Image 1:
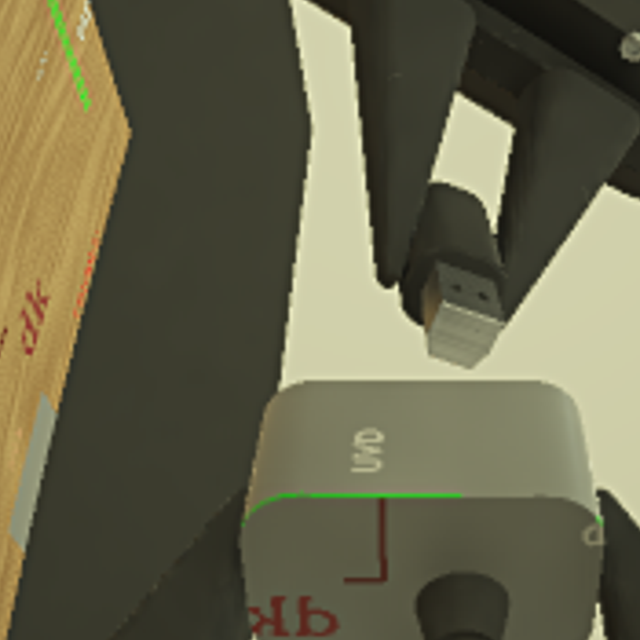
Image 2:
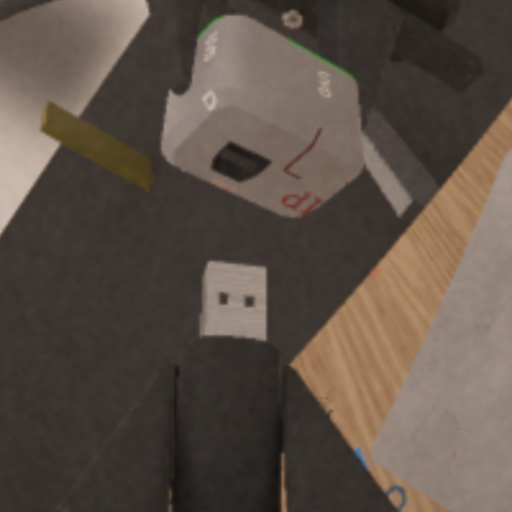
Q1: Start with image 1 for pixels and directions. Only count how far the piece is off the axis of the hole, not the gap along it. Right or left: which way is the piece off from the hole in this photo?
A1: It's off to the right.
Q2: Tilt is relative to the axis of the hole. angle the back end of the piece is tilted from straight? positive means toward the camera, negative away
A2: -3°
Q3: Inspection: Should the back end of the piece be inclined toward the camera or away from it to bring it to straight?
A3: The back end should be inclined 3° toward the camera.
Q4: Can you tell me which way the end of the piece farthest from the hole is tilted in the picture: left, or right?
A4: Left
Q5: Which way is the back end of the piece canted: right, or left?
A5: It's canted left.
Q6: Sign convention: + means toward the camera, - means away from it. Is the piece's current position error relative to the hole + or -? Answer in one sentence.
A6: The error is +.
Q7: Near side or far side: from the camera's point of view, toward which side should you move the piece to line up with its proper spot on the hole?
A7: Far side
